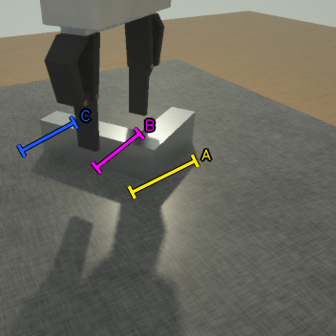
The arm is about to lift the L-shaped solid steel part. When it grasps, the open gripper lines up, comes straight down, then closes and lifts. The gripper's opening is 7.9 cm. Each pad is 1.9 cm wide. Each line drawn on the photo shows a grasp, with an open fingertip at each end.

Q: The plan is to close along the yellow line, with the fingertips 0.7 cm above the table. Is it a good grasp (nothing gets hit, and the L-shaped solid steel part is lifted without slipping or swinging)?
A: No.
